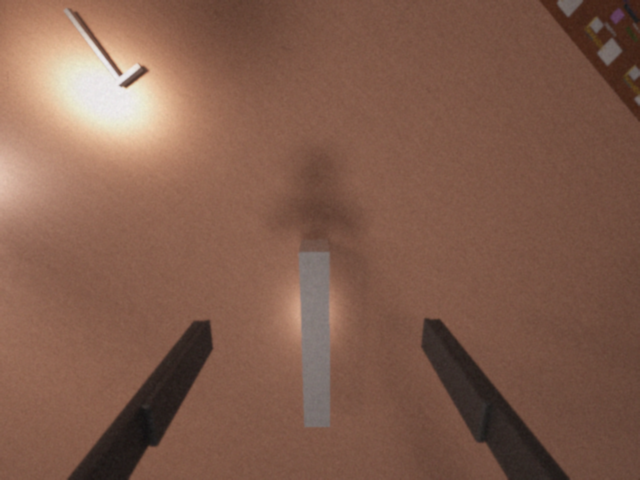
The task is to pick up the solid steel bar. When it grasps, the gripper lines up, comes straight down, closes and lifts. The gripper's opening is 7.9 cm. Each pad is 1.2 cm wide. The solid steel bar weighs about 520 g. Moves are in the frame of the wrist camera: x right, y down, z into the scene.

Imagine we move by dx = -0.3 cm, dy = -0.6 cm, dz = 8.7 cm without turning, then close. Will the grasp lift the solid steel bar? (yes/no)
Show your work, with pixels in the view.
Open fingertips: [256, 283] and [372, 282]
Their height above the table: 0.8 cm
Way in: clear.
The fingers overlap it by 2.1 cm from their tips.
Width at the pads: 1.7 cm
Once gripped, the pads press on it head-on.
Weight: about 520 g
Center of mass: [315, 334], 3.5 cm horizontally from the middle of where it's gripped
The pads can hold that.
Answer: yes
